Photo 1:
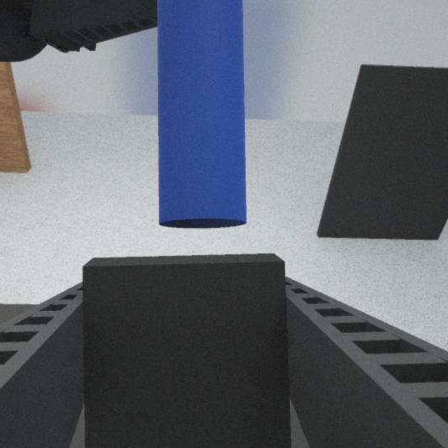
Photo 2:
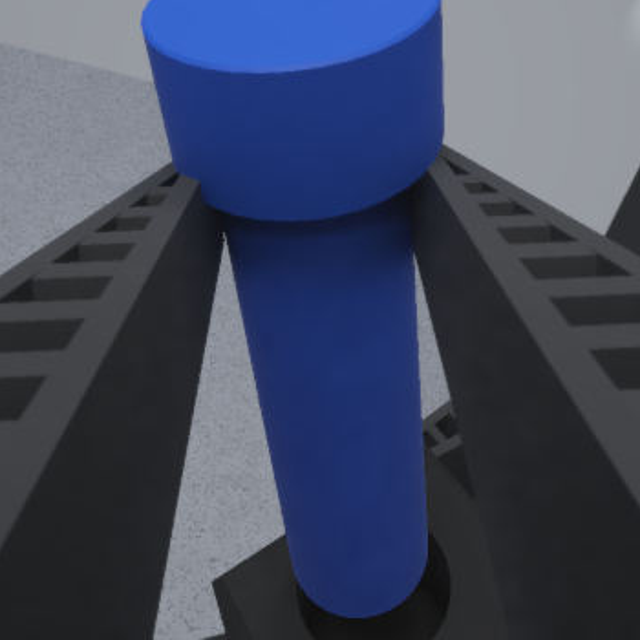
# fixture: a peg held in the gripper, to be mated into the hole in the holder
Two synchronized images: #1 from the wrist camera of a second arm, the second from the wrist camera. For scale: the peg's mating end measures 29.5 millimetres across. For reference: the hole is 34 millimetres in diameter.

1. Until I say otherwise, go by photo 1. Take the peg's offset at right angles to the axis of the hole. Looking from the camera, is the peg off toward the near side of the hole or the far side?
Far side

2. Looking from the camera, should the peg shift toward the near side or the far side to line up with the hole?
Near side

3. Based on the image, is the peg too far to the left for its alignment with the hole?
No
